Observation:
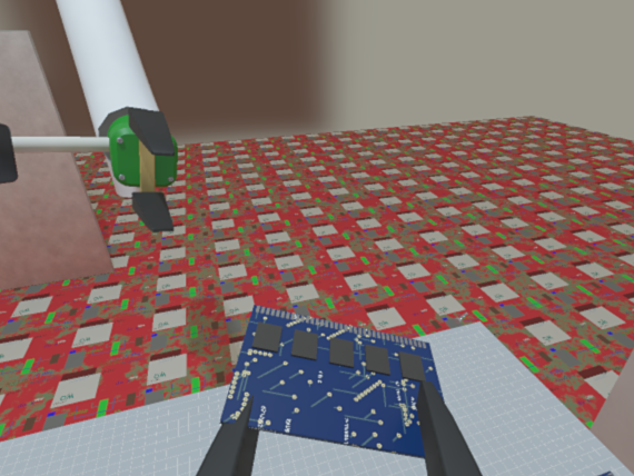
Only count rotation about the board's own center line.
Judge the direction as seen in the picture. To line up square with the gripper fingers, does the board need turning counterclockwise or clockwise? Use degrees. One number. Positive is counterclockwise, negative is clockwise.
16
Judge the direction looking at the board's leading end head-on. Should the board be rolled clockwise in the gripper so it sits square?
yes
